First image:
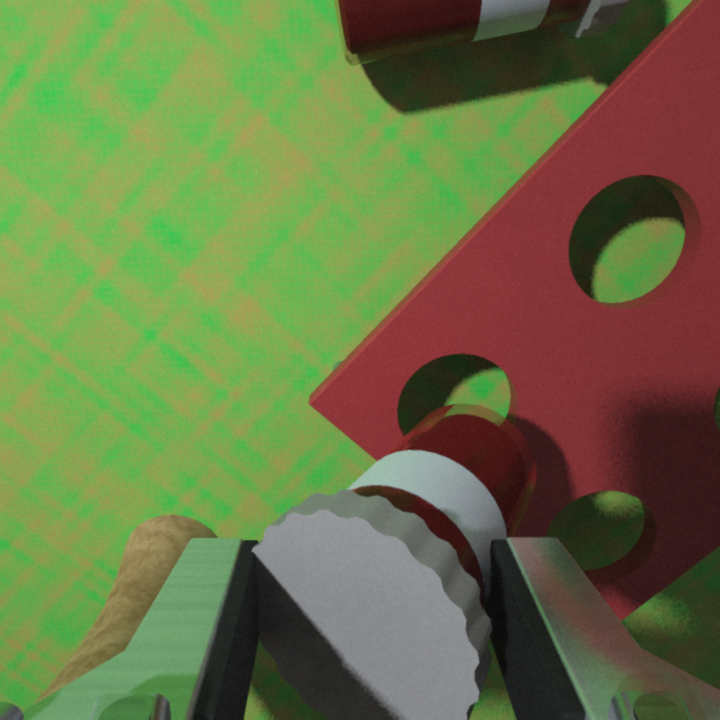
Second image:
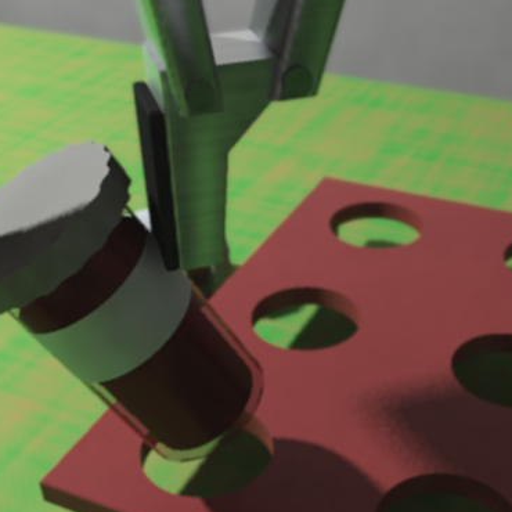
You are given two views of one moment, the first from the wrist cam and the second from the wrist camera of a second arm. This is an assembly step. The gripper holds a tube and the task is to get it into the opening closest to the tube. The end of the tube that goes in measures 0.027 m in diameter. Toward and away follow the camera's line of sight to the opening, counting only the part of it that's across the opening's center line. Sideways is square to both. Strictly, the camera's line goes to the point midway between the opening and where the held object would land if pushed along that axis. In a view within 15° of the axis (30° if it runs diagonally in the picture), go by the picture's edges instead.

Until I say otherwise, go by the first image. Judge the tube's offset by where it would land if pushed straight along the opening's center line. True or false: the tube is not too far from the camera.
False
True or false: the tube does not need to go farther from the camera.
True
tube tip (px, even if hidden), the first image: (471, 462)
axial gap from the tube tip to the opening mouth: 15.8 mm
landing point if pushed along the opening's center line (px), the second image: (213, 463)
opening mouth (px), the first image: (457, 410)
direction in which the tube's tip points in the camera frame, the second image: [0.49, 0.61, 0.62]
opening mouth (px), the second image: (206, 448)
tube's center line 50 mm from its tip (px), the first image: (364, 611)
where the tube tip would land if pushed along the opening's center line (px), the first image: (457, 429)
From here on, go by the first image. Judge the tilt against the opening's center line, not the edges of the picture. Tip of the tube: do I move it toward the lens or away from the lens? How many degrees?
Toward the lens, 16.0°
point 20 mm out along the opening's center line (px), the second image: (199, 376)
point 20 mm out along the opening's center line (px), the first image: (476, 451)
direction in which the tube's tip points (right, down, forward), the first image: [0.48, -0.22, 0.85]
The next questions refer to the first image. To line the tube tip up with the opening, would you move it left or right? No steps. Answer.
right
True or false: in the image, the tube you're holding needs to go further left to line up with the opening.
False
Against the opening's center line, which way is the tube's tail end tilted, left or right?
left
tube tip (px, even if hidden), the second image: (208, 407)
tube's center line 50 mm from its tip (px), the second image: (42, 230)
